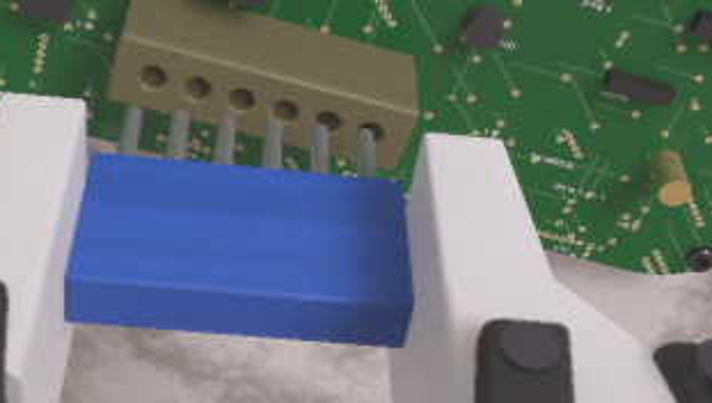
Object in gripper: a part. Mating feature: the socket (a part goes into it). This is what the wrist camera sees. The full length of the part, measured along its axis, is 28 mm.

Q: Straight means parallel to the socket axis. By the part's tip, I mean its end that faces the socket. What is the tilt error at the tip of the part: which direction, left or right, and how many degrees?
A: Left, 1.6°

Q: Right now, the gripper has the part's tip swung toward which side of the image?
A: Left

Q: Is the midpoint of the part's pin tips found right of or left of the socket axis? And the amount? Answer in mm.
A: left, 1 mm

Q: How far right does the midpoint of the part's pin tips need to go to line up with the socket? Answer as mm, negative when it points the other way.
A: +1

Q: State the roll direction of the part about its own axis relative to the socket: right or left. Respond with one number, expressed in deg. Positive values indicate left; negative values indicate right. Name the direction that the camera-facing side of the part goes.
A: +10.0

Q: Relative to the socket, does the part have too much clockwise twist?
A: No.

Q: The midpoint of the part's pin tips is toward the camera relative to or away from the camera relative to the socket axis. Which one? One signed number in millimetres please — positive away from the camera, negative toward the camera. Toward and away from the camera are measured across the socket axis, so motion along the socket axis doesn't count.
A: 0
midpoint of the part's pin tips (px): (249,124)
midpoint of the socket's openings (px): (262,106)
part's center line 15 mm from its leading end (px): (244,216)
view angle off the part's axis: 37.9°
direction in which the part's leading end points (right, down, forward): [-0.01, -0.60, 0.80]
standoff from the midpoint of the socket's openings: 4 mm
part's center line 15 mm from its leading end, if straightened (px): (240,214)
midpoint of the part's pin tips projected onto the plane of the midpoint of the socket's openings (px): (251,103)
